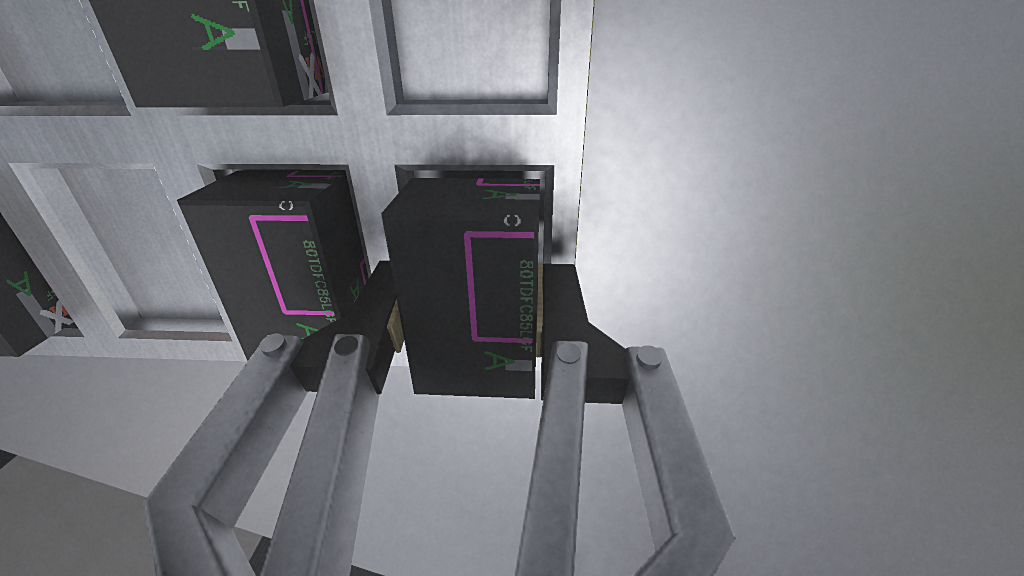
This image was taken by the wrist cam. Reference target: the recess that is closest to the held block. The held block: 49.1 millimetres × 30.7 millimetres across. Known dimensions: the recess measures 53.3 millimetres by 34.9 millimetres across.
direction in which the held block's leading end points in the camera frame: [0.06, -0.51, 0.86]

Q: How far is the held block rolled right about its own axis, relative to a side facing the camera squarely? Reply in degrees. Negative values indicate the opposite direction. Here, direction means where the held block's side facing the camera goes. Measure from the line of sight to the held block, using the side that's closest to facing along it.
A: -15.4
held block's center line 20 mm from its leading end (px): (469, 309)

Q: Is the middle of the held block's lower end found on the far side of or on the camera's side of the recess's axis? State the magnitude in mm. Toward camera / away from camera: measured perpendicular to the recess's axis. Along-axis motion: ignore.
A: camera's side, 2 mm

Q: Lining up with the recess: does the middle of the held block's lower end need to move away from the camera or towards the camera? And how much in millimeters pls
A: away, 2 mm

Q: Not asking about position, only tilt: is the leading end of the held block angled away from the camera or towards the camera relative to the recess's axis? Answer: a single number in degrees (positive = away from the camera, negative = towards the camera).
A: -0.1
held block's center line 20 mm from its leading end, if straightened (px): (470, 309)
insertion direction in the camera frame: [0.06, -0.51, 0.86]
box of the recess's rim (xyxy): [403, 172, 546, 345]
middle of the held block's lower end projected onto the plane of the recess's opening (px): (481, 262)
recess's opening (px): (479, 268)
